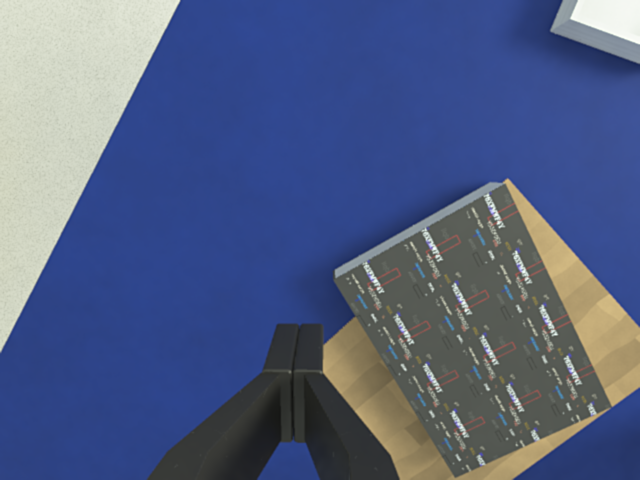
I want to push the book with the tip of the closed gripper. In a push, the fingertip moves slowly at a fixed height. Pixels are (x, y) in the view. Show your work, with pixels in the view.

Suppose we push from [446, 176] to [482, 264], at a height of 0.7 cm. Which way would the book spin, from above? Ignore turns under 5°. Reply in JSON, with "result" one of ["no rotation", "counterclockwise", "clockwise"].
Center of mass: [471, 338]
Looking along the push, its line passes 3.3 cm left of the center of mass.
Pushing on the left turns it clockwise.
Answer: {"result": "clockwise"}
